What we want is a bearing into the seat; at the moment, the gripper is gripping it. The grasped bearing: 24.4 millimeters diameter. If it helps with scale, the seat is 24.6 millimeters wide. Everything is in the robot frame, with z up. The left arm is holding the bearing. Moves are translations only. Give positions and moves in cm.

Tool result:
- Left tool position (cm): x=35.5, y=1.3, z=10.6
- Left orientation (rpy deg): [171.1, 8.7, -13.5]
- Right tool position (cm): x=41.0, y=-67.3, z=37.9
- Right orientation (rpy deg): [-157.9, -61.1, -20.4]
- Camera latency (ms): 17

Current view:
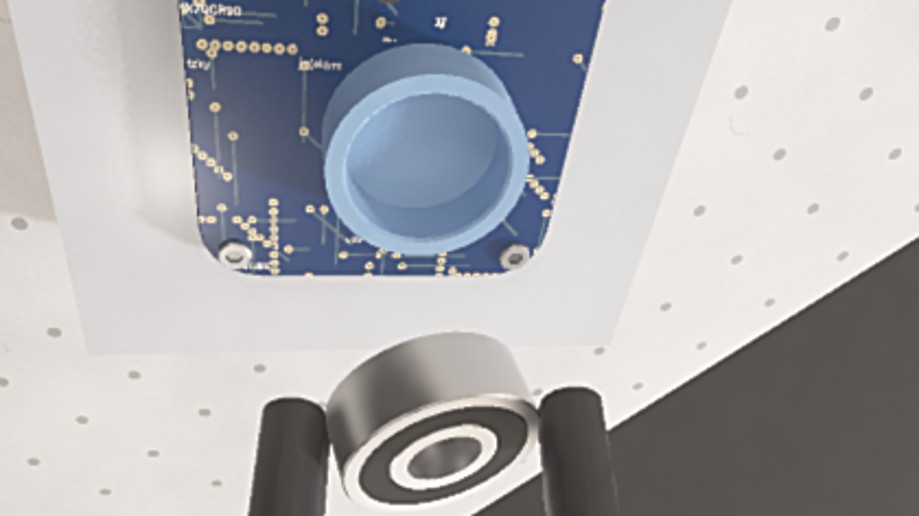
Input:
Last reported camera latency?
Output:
17 ms
